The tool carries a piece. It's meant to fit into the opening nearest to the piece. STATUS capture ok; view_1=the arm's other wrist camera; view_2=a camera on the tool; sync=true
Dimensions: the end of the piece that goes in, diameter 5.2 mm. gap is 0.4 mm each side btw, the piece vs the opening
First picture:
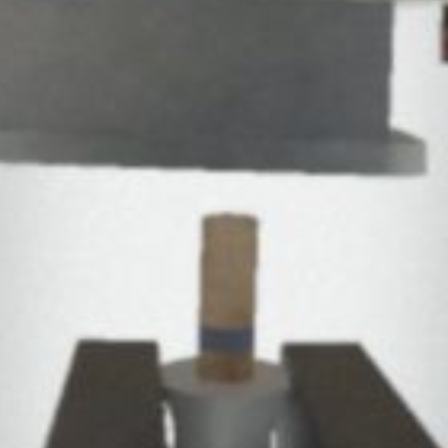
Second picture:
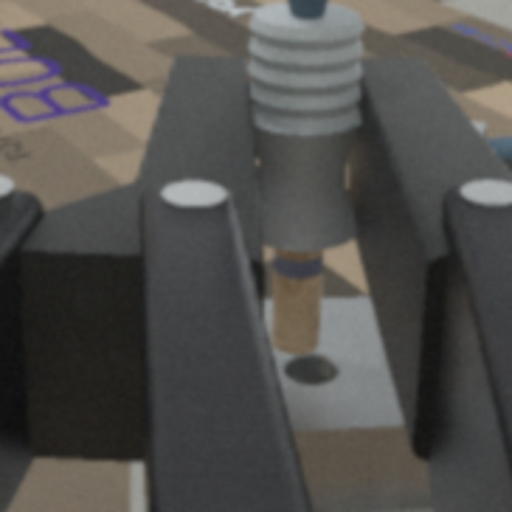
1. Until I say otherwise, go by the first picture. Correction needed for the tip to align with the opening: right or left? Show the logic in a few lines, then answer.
Tip at (230, 217), opening at (206, 160)
Gap along the axis ≈ 4.8 mm
Pushed straight in, it lands at (232, 162)
Its miss has a component of 25.8 px right
Scale that way ≈ 11.46 px/mm
Offset = 25.8 / 11.46 = 2.3 mm
Answer: Left
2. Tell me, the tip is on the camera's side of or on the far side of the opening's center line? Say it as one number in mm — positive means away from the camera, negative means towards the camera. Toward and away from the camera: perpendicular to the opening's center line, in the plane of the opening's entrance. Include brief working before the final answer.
The first picture: tip at (230, 217), opening at (206, 160)
The second picture: tip at (295, 343), opening at (311, 368)
Let g be the gap along the axis, d the offset away from the first picture's camera, and s the offset to the right in the first picture
s ≈ 2.3 mm
In the first picture it looks 4.9 mm out along the axis: 1.0 g - 0.08 d = 4.9
In the second picture it looks 2.7 mm out along the axis: 0.82 g + 0.57 d - 0.1 s = 2.7
Solving: g = 4.8 mm, d = -1.7 mm
Answer: -1.7
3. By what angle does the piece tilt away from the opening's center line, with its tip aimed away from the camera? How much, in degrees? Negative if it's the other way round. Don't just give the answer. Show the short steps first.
Tip at (230, 217)
20 mm back along its center line: (222, 433)
If it were straight, that would be at (221, 438)
The difference has a component of 4.7 px away from the camera
At about 3.03 px/mm, that's 4.7 / 3.03 = 1.6 mm
Its tail end leans asin(1.6 / 20) = 5° that way, so its tip points towards the camera
Answer: -5
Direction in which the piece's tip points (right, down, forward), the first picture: [0.03, -1.00, -0.07]
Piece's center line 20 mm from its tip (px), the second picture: (301, 177)
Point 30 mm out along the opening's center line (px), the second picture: (326, 130)
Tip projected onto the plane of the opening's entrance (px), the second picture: (293, 378)
